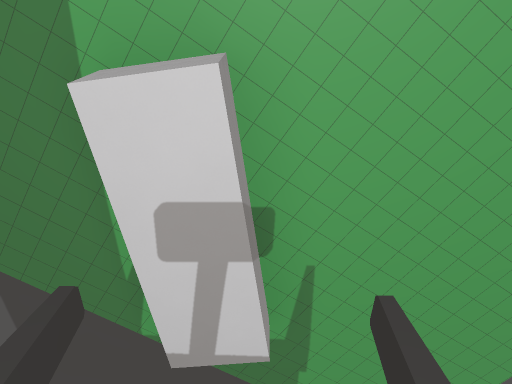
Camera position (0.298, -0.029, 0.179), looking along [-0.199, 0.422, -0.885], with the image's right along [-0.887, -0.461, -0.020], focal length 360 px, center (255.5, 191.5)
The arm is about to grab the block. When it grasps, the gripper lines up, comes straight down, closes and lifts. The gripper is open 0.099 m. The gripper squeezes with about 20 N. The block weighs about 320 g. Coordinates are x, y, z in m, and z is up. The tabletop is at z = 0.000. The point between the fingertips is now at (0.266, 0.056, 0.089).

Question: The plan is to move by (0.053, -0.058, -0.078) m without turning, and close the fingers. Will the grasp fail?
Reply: Yes

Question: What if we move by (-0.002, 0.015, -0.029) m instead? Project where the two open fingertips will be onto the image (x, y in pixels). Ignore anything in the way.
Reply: (107, 274) and (336, 281)

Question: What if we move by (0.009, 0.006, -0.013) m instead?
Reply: (70, 275) and (335, 283)

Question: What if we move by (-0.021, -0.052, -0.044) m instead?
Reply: (216, 151) and (465, 158)
